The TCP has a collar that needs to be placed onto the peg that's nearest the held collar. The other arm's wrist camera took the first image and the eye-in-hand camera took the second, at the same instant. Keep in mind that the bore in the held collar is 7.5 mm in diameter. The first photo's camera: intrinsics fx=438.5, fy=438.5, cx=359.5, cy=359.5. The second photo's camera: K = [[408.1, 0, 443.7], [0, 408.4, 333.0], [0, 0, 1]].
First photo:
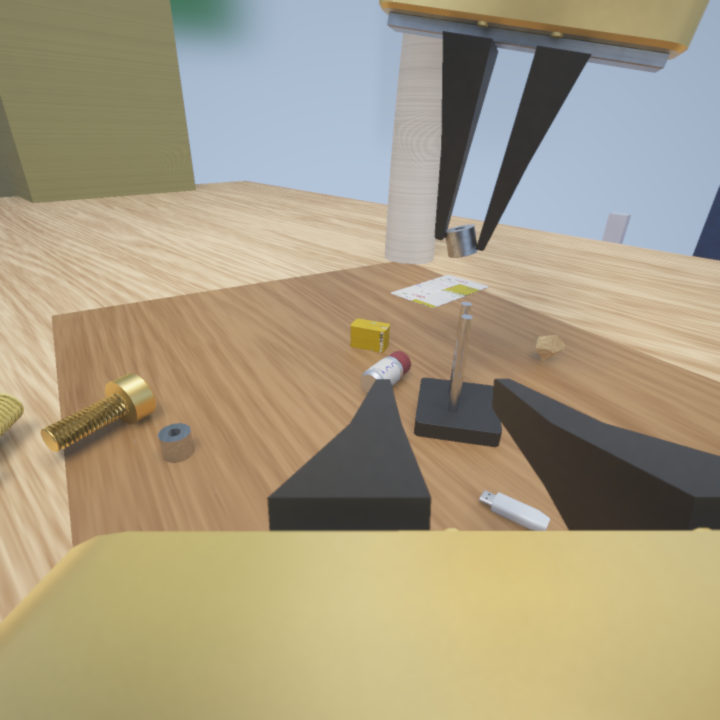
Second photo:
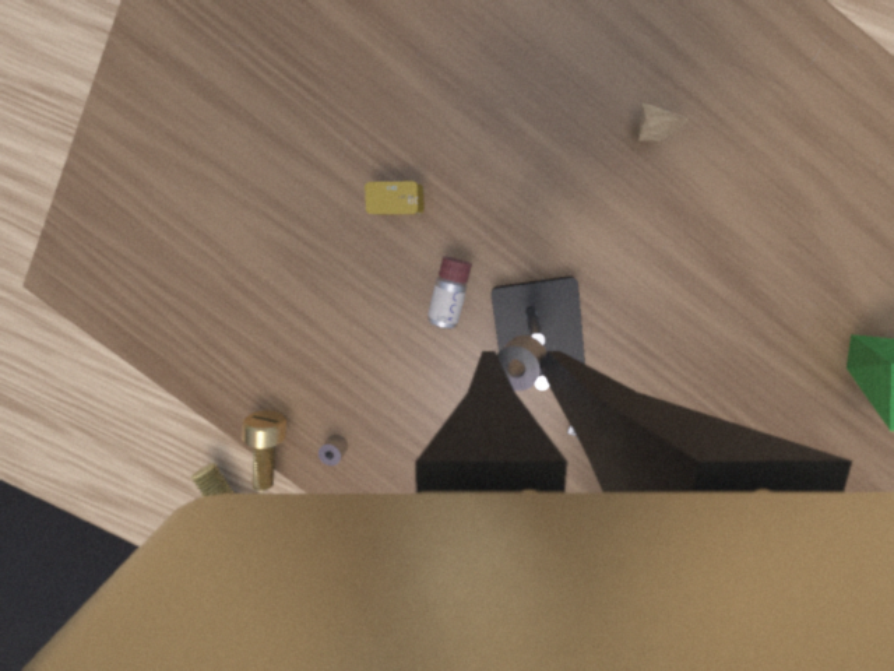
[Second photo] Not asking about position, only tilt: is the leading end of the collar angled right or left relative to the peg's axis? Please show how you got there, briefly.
Leading end at x=525, y=355
10 mm back along its center line: x=519, y=363
If it were straight, that would be at x=526, y=364
The difference has a component of 7.1 px left
At about 2.61 px/mm, that's 7.1 / 2.61 = 2.7 mm
Its rear end leans asin(2.7 / 10) = 16° that way, so its leading end points right
Answer: Right
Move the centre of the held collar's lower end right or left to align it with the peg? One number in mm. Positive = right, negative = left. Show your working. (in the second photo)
Leading end at x=525, y=355, peg at x=537, y=340
Gap along the axis ≈ 30.6 mm
Pushed straight on, it lands at x=523, y=335
Its miss has a component of 12.8 px left
Scale that way ≈ 2.12 px/mm
Offset = 12.8 / 2.12 = 6.0 mm
Answer: 6.0
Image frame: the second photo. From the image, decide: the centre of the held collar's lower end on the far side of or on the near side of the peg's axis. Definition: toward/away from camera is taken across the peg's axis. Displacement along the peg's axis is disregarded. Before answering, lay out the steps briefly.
The second photo: leading end at x=525, y=355, peg at x=537, y=340
The first photo: leading end at x=463, y=253, peg at x=466, y=303
Let g be the gap along the axis, d the offset away from the second photo's camera, and s the offset to the right in the second photo
s ≈ -6.1 mm
In the second photo it looks 5.2 mm out along the axis: 0.29 g + 0.96 d + 0.05 s = 5.2
In the first photo it looks 29.7 mm out along the axis: 0.94 g - 0.34 d + 0.04 s = 29.7
Solving: g = 30.6 mm, d = -3.5 mm
Answer: Near side
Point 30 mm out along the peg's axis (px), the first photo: x=473, y=256
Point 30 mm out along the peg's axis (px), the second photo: x=541, y=360
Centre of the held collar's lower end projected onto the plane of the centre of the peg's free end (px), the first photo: x=456, y=301
